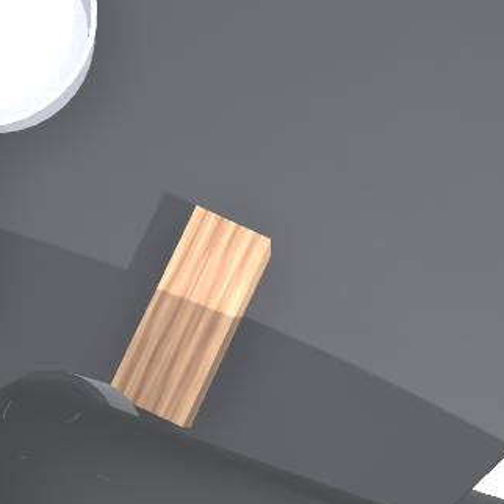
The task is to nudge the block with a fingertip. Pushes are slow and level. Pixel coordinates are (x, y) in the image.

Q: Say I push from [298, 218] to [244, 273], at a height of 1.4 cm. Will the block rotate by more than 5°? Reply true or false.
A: false
